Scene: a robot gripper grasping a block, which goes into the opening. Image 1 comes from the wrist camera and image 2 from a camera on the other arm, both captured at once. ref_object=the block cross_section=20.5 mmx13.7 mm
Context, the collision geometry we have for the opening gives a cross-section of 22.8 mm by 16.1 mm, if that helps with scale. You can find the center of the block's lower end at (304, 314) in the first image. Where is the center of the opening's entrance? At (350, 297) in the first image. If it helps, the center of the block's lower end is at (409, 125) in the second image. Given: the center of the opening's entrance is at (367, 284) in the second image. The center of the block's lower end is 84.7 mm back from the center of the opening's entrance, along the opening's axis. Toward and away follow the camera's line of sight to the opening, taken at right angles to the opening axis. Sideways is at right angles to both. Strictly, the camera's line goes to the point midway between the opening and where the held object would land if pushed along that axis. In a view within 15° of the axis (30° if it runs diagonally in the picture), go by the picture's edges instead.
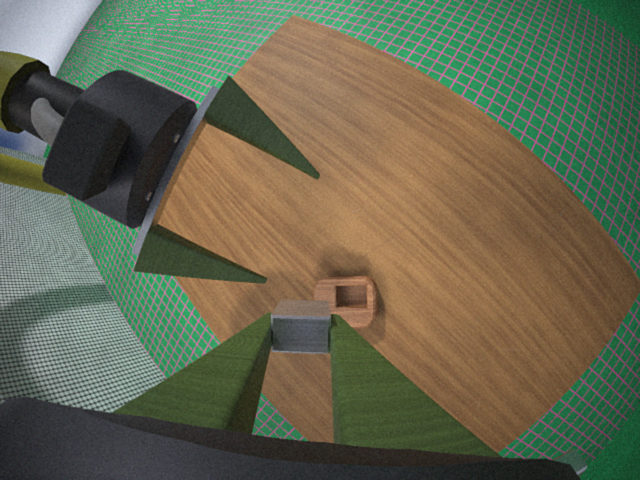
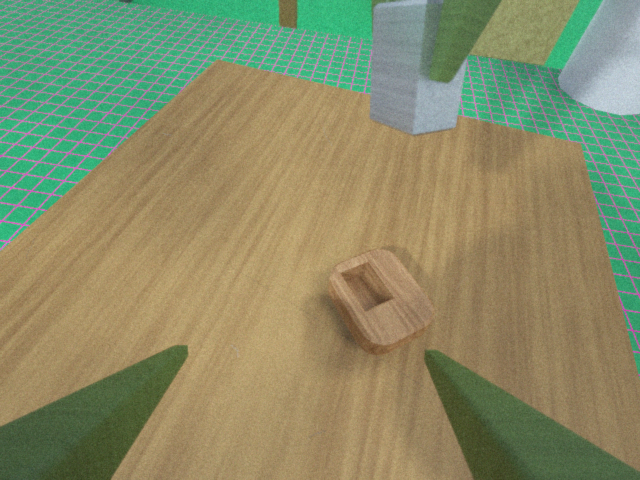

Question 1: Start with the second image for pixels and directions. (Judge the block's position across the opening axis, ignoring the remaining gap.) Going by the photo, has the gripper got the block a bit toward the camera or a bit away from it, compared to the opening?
A bit toward the camera, 1.9 mm.

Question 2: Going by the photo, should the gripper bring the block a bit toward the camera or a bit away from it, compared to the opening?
A bit away from the camera, 1.9 mm.

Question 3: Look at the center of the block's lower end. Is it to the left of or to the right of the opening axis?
Left

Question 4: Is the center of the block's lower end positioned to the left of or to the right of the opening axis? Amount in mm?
Left, 1.8 mm

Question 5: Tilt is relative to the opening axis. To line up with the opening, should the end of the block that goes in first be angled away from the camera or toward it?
away

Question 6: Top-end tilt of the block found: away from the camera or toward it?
The top end is tilted 17° away from the camera.

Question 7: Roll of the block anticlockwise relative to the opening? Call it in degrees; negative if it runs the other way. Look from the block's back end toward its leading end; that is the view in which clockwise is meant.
-3
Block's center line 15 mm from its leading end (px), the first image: (302, 324)
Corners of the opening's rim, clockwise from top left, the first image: (335, 286), (366, 285), (366, 308), (336, 307)
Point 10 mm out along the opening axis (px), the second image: (370, 272)
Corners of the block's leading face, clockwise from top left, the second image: (373, 121), (407, 116), (450, 130), (412, 136)
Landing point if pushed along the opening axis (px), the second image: (362, 286)
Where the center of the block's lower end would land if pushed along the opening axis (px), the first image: (350, 293)

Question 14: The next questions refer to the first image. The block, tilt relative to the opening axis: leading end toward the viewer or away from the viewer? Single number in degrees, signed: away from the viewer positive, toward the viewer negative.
16

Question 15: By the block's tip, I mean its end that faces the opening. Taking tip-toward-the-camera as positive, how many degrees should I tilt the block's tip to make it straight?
16 degrees
